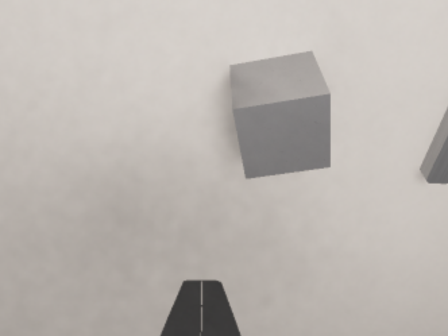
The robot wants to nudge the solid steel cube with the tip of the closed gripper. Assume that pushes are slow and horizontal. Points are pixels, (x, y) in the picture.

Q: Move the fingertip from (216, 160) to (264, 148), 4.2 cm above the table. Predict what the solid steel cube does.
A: It slides, and turns counterclockwise by about 15° (seen from above).
